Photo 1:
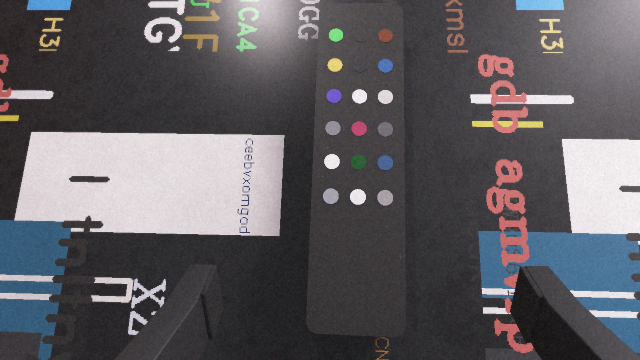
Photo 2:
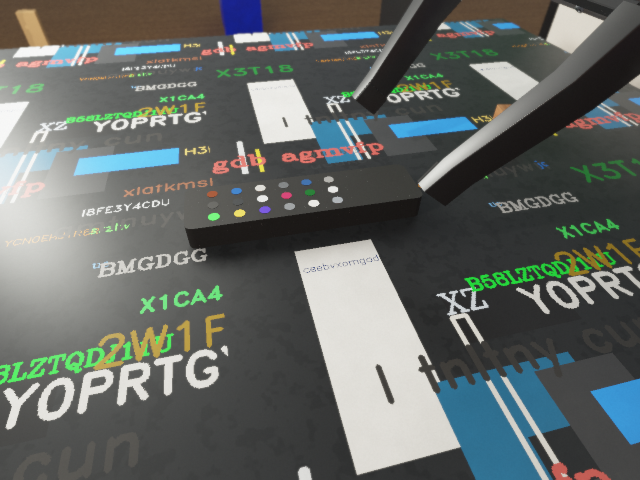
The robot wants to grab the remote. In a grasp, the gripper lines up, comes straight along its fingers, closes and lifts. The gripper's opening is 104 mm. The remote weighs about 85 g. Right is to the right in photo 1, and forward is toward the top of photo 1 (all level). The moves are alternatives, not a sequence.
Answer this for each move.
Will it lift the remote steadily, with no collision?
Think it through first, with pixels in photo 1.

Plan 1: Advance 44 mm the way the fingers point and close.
Open fingertips: (243, 222) and (477, 222)
Their height above the table: 13 mm
Way in: clear.
The fingers overlap it by 13 mm from their tips.
Width at the pads: 41 mm
Once gripped, the pads press on it head-on.
Weight: about 85 g
Center of mass: (357, 158)
The pads can hold that.
Answer: Yes

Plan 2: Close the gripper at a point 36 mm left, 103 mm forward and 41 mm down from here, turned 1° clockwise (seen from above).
Open fingertips: (182, 78) and (387, 78)
Their height above the table: 5 mm
Way in: a finger hits the remote at (404, 111).
Answer: No
